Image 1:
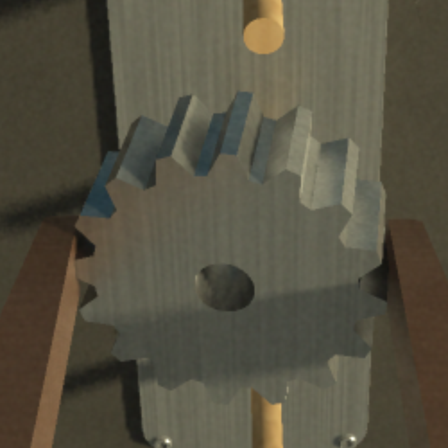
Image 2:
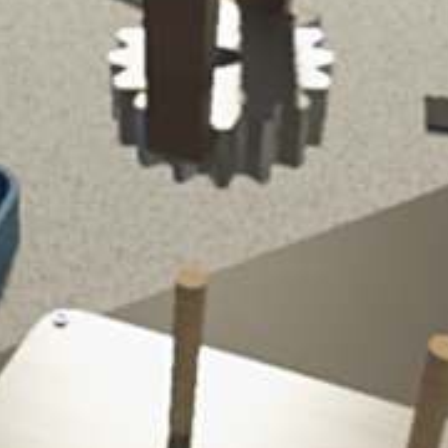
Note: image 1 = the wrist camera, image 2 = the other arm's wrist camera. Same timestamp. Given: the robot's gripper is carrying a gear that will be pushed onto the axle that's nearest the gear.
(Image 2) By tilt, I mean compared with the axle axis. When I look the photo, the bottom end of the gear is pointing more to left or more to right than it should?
right
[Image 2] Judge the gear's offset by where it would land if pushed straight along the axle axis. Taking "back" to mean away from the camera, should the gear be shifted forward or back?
back
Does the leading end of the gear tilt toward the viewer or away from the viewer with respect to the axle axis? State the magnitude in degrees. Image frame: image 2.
8° away
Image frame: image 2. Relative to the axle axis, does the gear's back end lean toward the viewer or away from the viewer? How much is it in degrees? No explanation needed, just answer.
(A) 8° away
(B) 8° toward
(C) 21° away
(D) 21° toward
B
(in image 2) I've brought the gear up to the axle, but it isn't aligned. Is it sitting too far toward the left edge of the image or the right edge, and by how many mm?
The right edge, 3.4 mm
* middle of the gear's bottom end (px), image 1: x=240, y=218
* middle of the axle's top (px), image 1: x=263, y=36
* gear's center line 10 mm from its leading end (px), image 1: x=230, y=263
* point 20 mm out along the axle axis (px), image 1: x=265, y=95
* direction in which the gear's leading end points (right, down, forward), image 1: [0.15, -0.47, 0.87]
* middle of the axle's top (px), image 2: x=191, y=277
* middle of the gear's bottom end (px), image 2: x=219, y=117
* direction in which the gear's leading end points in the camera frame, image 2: [0.02, 0.78, 0.63]
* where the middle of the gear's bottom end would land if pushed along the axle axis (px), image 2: x=204, y=293
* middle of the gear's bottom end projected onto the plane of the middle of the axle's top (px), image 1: x=240, y=59
